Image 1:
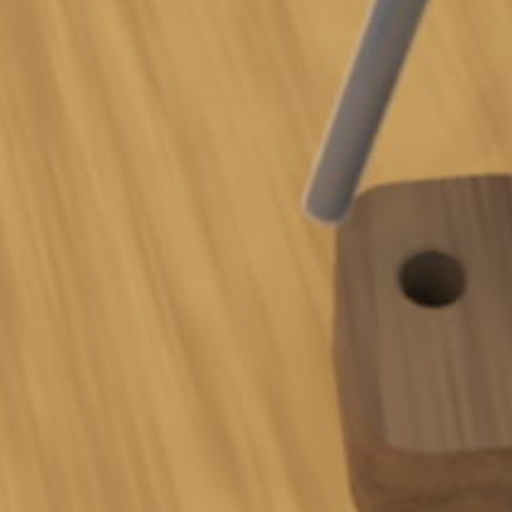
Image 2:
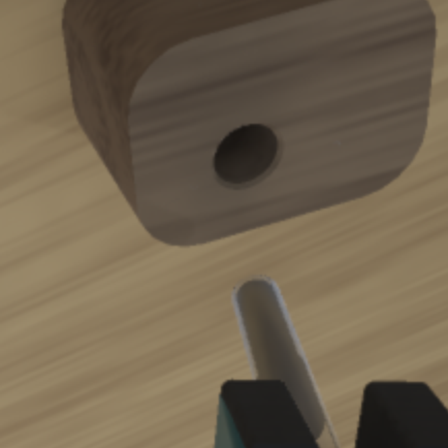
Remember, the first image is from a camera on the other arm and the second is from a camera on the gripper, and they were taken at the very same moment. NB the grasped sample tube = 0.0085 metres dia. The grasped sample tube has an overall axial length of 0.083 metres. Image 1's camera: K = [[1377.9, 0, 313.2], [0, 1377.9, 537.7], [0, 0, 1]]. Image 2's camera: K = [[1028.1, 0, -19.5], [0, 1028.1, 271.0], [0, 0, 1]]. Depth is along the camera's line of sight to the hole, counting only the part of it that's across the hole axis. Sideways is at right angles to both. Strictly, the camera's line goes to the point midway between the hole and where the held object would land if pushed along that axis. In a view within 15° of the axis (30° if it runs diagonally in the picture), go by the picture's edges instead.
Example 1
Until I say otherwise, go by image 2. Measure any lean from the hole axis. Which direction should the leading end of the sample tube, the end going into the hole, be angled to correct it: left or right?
left
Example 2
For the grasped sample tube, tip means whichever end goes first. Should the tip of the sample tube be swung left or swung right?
It should be swung left.
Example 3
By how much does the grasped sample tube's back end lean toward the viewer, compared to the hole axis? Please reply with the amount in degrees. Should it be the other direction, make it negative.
24
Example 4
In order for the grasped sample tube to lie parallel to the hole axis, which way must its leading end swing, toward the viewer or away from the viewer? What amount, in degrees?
24 deg toward
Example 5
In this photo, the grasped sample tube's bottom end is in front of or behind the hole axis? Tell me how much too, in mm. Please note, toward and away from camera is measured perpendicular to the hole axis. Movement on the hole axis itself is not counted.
14.8 mm behind
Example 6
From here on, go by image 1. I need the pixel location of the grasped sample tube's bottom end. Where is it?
[323, 213]
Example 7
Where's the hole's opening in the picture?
[433, 276]
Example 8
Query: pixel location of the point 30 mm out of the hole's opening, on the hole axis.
[448, 172]
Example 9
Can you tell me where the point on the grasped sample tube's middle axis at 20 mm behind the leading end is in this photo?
[359, 114]
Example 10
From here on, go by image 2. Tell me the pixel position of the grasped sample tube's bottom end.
[255, 294]
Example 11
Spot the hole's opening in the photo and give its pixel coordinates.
[247, 156]
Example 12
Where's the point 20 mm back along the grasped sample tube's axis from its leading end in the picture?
[270, 342]
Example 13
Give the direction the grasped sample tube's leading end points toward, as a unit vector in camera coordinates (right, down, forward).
[0.12, -0.36, 0.92]
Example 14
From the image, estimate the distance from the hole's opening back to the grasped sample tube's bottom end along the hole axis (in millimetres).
14.4
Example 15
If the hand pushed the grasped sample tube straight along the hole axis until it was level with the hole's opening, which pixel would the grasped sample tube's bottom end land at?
[222, 248]
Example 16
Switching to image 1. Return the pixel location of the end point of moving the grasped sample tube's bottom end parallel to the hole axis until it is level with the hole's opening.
[323, 261]
